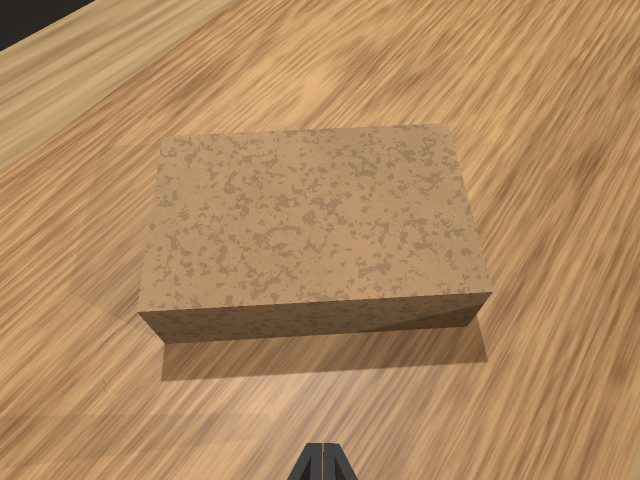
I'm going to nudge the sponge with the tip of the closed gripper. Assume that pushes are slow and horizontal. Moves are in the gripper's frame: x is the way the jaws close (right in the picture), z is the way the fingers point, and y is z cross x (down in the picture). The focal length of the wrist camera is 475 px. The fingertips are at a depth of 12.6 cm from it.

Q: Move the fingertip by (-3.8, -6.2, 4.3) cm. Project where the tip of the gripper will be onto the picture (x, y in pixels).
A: (214, 215)

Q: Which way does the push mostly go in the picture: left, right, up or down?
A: up

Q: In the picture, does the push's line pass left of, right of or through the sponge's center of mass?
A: Left of it

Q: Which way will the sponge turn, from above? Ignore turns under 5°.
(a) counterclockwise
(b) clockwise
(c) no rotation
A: b

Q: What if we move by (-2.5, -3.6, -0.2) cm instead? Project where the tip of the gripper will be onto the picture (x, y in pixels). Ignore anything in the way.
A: (227, 322)
